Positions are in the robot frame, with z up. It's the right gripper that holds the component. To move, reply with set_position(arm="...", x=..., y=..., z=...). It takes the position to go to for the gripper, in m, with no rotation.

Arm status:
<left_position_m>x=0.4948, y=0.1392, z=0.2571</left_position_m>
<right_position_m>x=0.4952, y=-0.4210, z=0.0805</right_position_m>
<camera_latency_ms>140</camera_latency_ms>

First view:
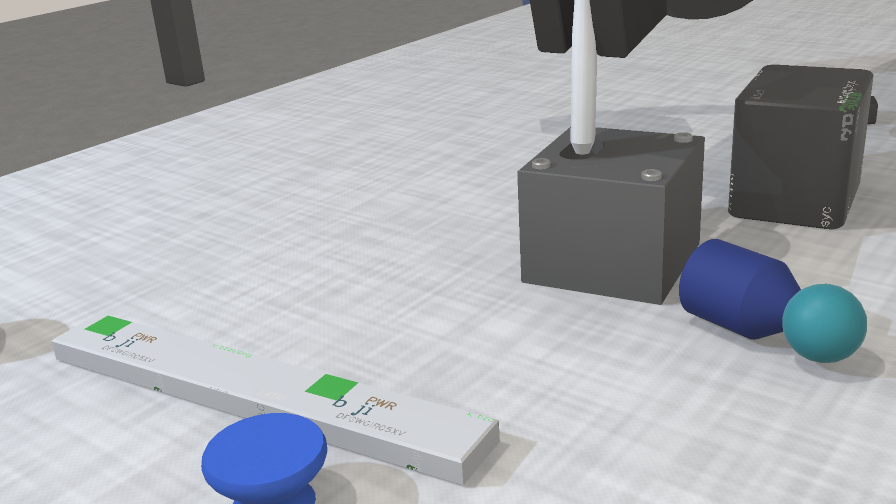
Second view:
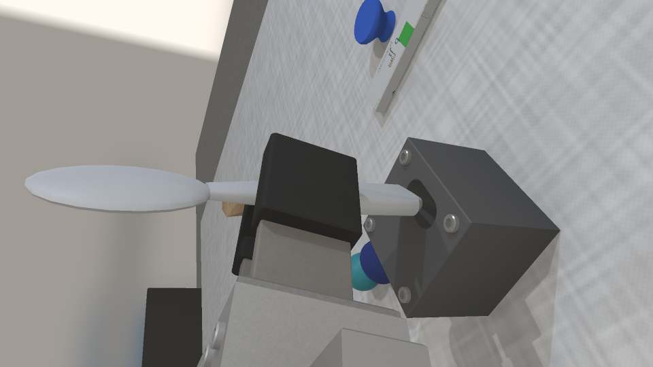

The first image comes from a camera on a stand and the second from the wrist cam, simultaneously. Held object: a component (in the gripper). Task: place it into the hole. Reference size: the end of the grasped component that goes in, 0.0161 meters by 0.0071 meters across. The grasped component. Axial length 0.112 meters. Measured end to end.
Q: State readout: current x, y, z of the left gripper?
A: x=0.4948, y=0.1392, z=0.2571

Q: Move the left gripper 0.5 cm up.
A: set_position(arm="left", x=0.4948, y=0.1392, z=0.2621)

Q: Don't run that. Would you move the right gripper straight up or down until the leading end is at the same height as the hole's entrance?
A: set_position(arm="right", x=0.4952, y=-0.4210, z=0.0799)
